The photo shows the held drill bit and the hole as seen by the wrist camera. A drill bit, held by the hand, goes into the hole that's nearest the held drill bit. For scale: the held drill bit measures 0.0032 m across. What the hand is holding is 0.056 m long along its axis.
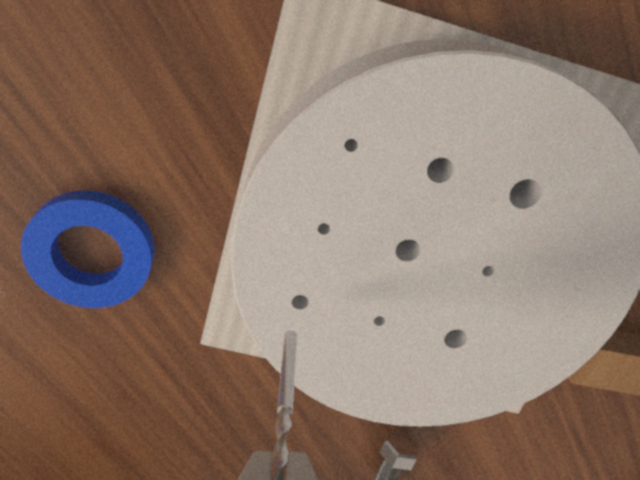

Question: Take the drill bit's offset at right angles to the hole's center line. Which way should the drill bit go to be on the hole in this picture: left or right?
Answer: right
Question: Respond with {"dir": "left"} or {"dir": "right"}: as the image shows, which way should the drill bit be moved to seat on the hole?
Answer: {"dir": "right"}
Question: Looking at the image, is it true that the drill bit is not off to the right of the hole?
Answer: Yes
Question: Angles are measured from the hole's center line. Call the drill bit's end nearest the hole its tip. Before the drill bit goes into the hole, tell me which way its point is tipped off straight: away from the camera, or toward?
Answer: Toward
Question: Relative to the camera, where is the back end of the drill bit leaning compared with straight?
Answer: Away from the camera
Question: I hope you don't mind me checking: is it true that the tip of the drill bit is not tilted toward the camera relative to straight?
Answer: No
